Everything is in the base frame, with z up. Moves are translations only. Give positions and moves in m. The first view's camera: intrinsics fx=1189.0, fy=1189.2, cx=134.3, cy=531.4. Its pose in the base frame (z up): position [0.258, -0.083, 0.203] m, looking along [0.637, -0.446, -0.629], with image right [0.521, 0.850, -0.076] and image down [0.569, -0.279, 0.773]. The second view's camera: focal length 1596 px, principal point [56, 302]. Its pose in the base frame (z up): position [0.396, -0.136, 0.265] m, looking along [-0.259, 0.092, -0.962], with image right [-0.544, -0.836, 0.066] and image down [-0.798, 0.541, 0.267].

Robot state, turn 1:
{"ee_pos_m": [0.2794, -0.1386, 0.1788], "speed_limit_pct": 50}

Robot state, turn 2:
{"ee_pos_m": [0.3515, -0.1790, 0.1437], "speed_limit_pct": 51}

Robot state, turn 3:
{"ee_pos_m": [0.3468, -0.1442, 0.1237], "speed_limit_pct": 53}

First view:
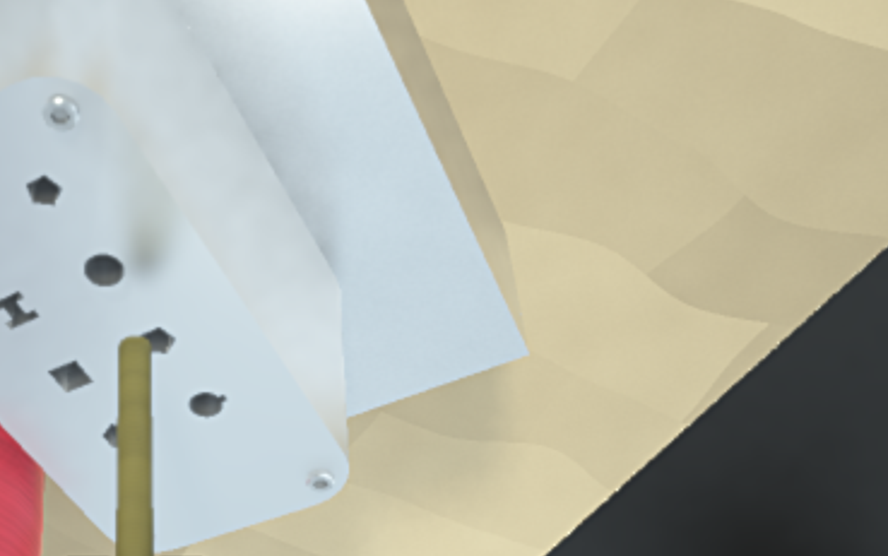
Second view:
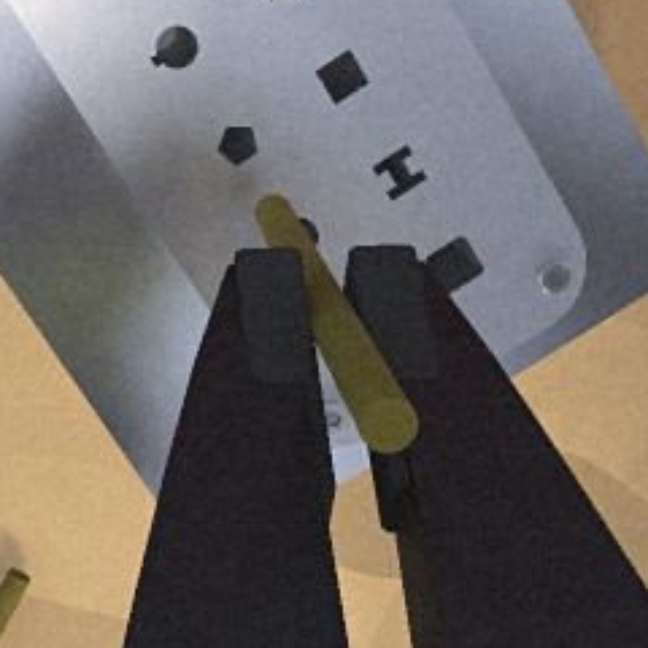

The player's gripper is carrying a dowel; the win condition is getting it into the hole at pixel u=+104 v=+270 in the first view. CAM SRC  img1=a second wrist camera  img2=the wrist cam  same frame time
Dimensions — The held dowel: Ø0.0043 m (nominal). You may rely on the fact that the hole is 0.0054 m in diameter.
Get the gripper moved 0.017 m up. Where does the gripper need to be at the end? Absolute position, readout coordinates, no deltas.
[0.3468, -0.1442, 0.1407]

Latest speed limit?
53%

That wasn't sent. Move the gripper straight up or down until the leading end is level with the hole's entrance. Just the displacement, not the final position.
[0.0000, 0.0000, -0.0087]
